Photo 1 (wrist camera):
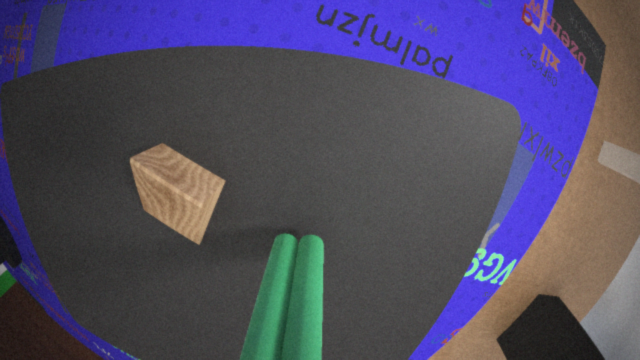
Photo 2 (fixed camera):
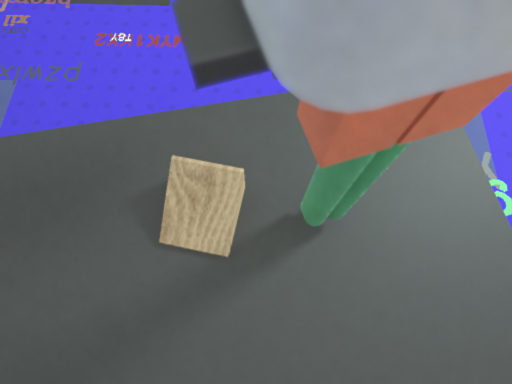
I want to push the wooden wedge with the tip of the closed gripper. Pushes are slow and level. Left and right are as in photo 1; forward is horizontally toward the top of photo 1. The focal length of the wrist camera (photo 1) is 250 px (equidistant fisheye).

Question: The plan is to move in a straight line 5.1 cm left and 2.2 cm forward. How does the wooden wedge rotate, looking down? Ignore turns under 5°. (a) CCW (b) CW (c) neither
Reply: c
